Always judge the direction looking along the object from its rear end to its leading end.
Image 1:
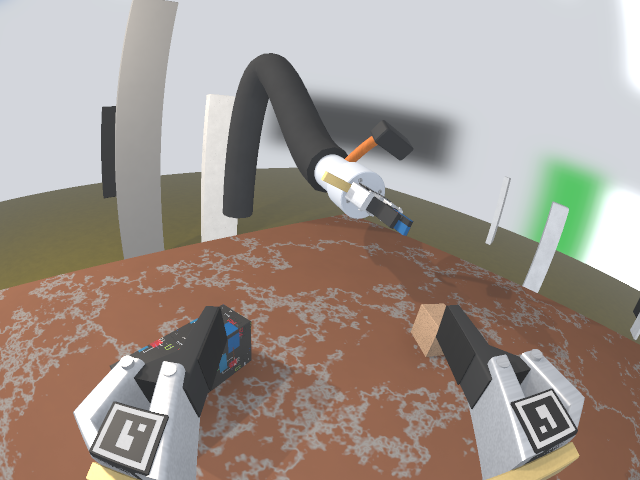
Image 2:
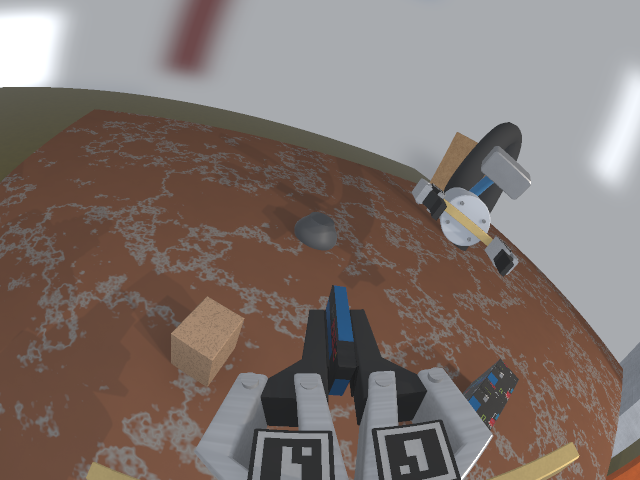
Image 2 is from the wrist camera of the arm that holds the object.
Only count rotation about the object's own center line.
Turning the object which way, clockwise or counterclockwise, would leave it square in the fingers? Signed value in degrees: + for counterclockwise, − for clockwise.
+10

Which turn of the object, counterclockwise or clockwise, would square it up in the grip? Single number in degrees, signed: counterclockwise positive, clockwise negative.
+10

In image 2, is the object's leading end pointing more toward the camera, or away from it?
Away
